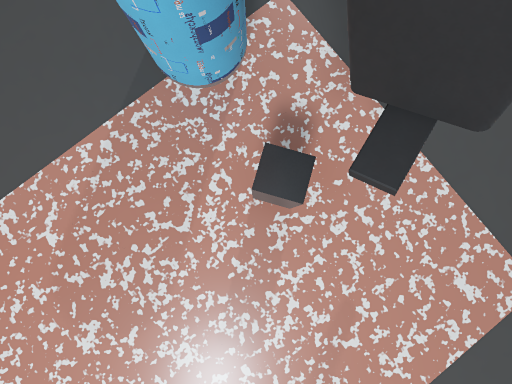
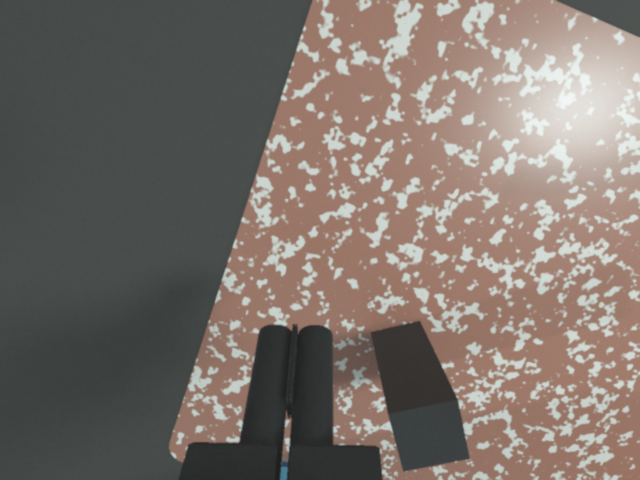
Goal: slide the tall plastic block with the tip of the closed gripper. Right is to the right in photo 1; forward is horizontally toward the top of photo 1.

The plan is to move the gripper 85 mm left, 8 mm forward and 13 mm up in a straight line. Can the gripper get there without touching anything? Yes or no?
Yes
